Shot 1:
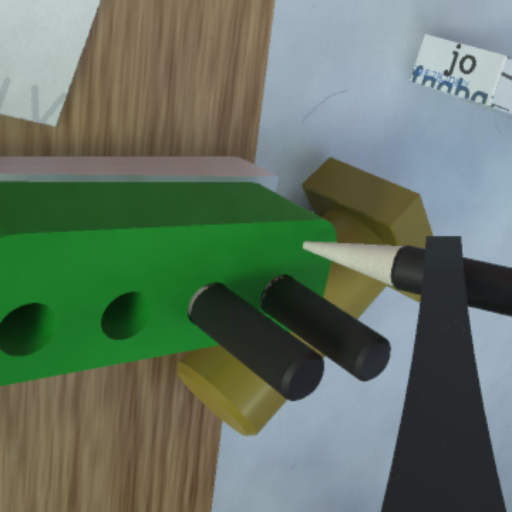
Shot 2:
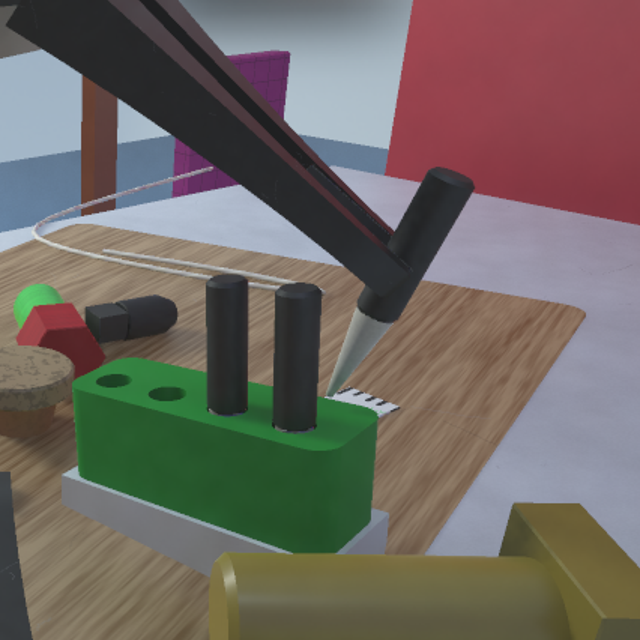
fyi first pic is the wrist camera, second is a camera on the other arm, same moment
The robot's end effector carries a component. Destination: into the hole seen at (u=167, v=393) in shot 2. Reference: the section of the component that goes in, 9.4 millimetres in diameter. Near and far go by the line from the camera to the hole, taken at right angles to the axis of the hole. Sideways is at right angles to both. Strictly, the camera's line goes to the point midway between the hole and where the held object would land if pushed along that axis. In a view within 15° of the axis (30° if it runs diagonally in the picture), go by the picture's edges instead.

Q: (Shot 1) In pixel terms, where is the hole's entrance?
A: (127, 316)
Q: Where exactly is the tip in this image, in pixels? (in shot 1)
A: (304, 245)
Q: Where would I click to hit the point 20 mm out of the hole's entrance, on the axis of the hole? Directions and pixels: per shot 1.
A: (176, 360)
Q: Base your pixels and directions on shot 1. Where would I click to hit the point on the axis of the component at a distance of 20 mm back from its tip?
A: (380, 262)
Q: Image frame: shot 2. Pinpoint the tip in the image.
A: (329, 395)
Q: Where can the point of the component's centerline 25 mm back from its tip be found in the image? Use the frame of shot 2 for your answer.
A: (376, 311)
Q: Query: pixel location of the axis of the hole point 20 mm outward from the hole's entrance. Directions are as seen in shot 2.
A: (165, 325)
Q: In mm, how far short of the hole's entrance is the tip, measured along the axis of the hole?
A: 3.3 mm
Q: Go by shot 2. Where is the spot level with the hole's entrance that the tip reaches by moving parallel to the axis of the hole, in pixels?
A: (328, 407)
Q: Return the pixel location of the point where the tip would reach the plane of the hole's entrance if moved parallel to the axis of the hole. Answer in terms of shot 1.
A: (296, 240)
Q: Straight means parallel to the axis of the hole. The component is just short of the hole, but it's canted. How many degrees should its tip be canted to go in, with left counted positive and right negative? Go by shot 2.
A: -22°
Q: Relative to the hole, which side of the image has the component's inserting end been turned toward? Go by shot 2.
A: Left
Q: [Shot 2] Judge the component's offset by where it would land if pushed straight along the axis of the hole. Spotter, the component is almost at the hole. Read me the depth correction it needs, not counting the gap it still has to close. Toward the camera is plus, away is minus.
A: -8.8 mm
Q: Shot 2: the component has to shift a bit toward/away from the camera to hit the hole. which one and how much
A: away, 8.8 mm
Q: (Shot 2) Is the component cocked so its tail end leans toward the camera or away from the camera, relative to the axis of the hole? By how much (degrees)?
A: Toward, 6°
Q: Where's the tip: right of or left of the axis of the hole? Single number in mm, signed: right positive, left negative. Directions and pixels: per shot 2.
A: 41.7
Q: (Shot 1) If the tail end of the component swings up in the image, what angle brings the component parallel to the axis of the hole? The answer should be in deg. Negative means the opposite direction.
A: -18
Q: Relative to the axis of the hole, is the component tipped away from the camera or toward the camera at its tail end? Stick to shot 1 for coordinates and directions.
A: Away
